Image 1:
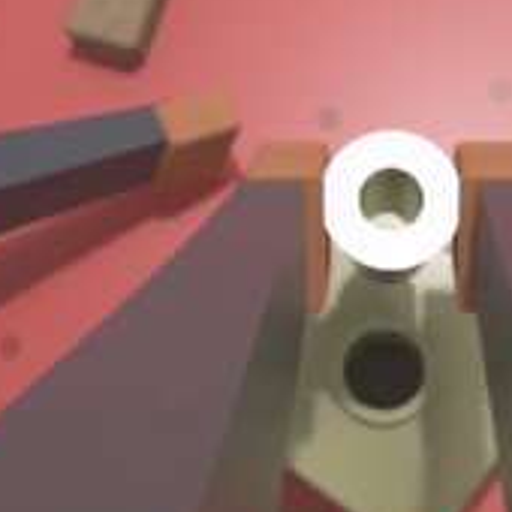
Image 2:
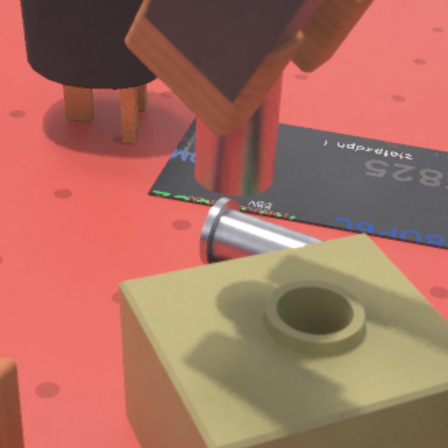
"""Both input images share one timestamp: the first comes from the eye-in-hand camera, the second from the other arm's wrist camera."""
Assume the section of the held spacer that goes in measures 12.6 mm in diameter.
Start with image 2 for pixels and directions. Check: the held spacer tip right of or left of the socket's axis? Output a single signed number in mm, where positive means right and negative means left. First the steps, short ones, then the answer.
Lower end at (234, 175), socket at (315, 310)
Gap along the axis ≈ 19.0 mm
Pushed straight in, it lands at (229, 273)
Its miss has a component of 88.9 px left
Scale that way ≈ 5.8 px/mm
Offset = 88.9 / 5.8 = 15.3 mm
Answer: -15.3
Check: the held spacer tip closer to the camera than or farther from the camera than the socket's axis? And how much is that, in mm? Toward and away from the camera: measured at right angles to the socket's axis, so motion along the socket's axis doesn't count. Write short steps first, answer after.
Lower end at (234, 175), socket at (315, 310)
Gap along the axis ≈ 19.0 mm
Pushed straight in, it lands at (229, 273)
Its miss has a component of 28.2 px farther from the camera
Scale that way ≈ 3.47 px/mm
Offset = 28.2 / 3.47 = 8.1 mm
Answer: Farther, 8.1 mm
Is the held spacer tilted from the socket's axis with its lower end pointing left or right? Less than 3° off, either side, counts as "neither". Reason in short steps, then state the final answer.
Lower end at (234, 175)
10 mm back along its center line: (237, 116)
If it were straight, that would be at (237, 116)
The difference has a component of 0.4 px right
At about 6.57 px/mm, that's 0.4 / 6.57 = 0.1 mm
Its upper end leans asin(0.1 / 10) = 1° that way, so its lower end points left
Answer: neither
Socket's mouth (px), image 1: (384, 370)
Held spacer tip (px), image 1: (388, 242)
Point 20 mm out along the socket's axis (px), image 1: (383, 359)
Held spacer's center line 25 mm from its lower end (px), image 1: (390, 206)
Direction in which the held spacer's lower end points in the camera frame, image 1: [-0.01, 0.21, 0.98]
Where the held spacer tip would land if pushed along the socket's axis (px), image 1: (388, 263)
